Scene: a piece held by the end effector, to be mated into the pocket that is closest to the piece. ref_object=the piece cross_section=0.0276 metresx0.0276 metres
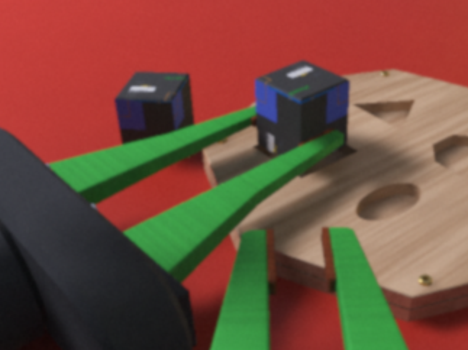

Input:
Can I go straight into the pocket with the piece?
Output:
Not yet. Turn the piece 3° clockwise, as seen from its rear end. Then slide it straight in.
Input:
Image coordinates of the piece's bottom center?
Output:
(302, 145)
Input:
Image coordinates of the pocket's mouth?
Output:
(305, 148)
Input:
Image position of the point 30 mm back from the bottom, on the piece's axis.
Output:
(302, 84)
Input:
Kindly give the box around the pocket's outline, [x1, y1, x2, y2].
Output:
[252, 122, 358, 178]
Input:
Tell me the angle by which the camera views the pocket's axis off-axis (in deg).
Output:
58°
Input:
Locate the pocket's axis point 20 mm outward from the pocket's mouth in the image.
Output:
(305, 108)
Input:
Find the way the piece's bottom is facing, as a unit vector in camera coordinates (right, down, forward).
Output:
[0.03, 0.73, 0.68]
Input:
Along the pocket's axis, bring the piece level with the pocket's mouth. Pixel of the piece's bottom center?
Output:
(302, 149)
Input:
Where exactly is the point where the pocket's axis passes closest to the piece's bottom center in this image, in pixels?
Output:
(305, 144)
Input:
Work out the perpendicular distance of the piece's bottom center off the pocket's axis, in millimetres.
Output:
1 mm
